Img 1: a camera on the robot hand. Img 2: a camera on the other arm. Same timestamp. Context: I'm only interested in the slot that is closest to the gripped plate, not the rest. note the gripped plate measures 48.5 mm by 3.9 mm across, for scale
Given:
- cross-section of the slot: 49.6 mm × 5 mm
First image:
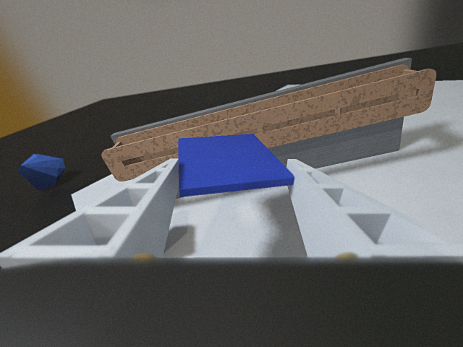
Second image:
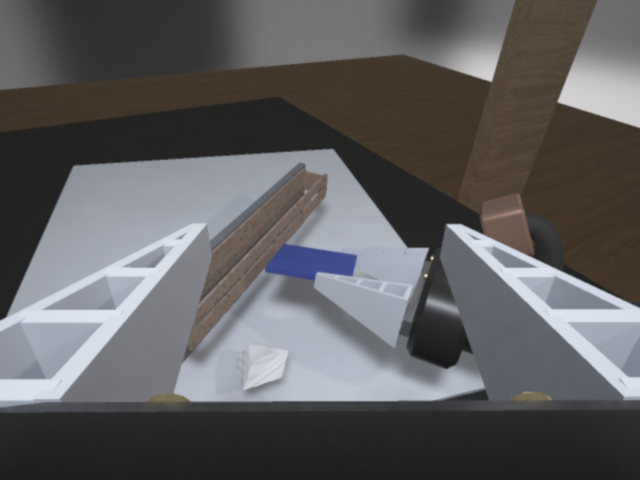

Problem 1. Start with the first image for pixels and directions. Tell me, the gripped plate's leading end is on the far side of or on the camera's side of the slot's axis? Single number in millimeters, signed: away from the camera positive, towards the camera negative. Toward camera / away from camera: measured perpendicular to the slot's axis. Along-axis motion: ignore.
-6.3
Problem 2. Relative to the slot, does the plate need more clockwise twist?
No.
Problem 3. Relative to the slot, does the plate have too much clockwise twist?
Yes.
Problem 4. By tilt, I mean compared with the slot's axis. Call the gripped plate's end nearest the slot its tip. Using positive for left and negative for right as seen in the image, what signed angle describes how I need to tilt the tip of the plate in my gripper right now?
-11°
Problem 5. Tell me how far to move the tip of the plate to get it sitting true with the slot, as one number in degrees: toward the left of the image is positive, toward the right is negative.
-11°
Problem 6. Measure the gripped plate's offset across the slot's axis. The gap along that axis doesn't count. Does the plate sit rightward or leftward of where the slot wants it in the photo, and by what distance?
Leftward, 4.3 mm
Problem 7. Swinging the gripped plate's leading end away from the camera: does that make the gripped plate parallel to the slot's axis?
no
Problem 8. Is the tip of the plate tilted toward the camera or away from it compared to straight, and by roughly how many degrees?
Away from the camera, 4°
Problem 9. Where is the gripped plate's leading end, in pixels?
(216, 138)
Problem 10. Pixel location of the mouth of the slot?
(223, 139)
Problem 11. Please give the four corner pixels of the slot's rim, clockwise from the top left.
(188, 144), (256, 128), (258, 134), (191, 150)
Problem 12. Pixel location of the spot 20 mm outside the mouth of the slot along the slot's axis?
(222, 152)
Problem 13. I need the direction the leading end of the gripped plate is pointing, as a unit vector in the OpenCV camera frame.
[-0.20, -0.43, 0.88]
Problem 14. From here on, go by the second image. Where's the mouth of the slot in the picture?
(260, 257)
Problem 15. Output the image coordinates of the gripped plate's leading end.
(274, 256)
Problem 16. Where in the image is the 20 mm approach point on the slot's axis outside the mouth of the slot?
(282, 265)
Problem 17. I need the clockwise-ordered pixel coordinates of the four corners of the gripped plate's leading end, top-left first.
(283, 243), (282, 247), (264, 272), (264, 267)
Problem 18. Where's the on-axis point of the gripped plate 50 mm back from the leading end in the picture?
(339, 267)
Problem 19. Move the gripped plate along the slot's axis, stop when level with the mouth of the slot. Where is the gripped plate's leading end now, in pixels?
(258, 251)
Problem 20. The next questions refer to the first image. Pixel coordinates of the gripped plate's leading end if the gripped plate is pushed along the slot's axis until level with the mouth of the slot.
(217, 131)
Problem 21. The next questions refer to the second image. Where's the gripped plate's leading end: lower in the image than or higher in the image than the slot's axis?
higher
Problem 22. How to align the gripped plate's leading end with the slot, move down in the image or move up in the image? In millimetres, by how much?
down, 4.0 mm
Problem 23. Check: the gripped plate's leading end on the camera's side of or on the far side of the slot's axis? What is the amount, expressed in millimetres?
camera's side, 6.4 mm
